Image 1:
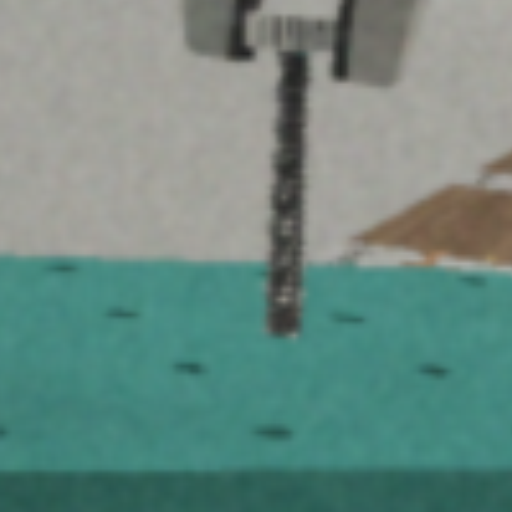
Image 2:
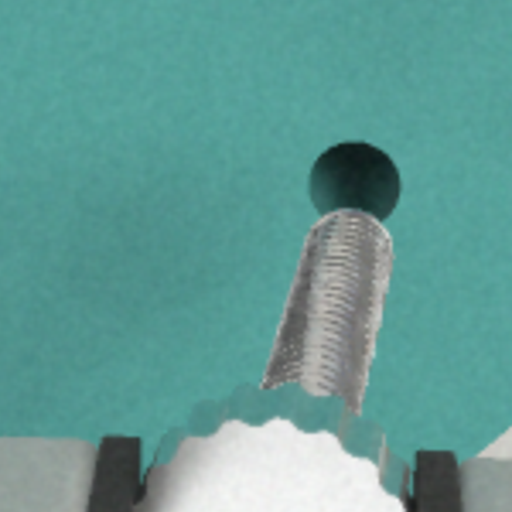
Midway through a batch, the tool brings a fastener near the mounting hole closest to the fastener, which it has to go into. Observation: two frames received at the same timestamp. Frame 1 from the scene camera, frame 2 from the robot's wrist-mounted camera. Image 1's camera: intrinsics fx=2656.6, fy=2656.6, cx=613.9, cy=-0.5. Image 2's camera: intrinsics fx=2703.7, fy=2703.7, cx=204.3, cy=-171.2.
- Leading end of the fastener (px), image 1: [282, 334]
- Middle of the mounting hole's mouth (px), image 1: [272, 432]
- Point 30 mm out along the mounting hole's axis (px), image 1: [297, 185]
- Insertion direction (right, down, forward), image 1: [-0.11, 0.99, 0.06]
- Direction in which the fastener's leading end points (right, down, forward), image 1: [-0.05, 1.00, 0.03]
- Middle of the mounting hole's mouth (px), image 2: [354, 185]
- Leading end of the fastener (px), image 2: [349, 249]
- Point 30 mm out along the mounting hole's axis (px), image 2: [341, 378]
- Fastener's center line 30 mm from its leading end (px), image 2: [291, 472]
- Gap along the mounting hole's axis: 11.9 mm
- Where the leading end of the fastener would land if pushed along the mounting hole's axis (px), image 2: [354, 182]
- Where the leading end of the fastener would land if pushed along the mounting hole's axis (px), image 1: [272, 431]
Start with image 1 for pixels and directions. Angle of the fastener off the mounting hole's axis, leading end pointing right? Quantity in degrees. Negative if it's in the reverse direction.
3
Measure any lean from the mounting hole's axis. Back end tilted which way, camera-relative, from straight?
Away from the camera.
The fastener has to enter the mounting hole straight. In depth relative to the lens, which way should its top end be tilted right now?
Toward the lens
